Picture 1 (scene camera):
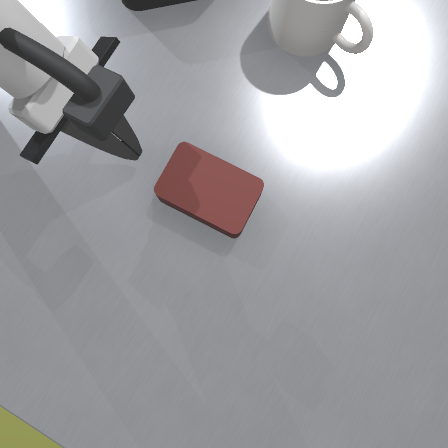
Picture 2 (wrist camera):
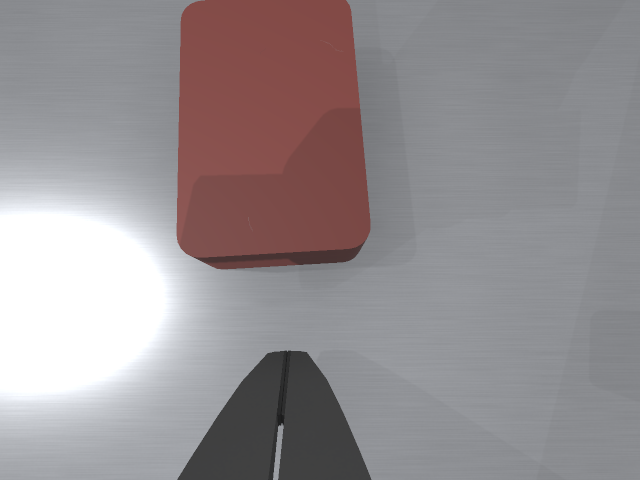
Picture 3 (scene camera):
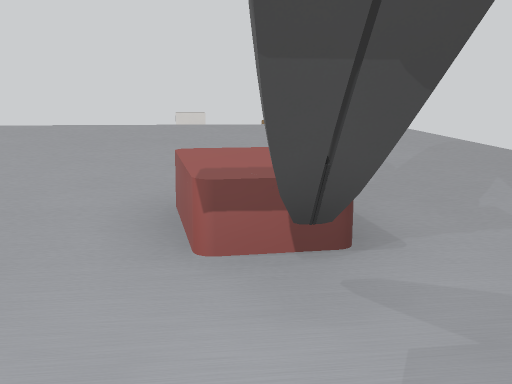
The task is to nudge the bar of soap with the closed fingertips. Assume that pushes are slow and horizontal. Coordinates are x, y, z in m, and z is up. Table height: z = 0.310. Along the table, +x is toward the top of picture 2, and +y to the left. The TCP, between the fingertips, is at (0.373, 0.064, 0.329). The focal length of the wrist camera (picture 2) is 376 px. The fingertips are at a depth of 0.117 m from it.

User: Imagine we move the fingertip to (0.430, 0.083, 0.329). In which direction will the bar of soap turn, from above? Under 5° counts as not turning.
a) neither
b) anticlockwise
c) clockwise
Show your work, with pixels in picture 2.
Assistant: The push goes from (287, 355) to (235, 183).
In picture 2, it goes mostly up.
The center of mass is at (274, 135). Projected to the push's height, it's at (272, 127).
The push's line passes left of the center of mass.
Pushing up, left of the center of mass, turns it clockwise.
Answer: c
